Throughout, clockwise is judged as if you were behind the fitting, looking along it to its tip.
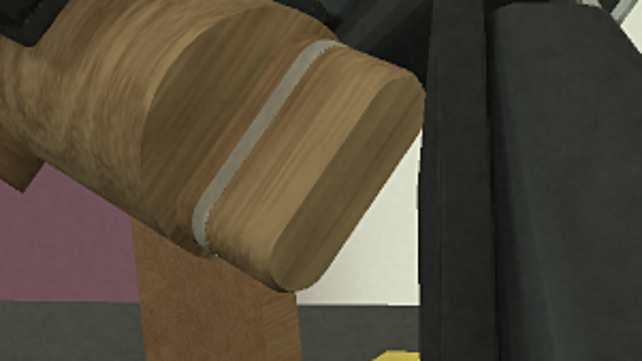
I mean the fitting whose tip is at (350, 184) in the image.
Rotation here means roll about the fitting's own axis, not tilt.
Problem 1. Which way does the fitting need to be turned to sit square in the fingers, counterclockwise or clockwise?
Counterclockwise

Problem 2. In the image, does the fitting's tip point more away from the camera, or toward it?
Toward
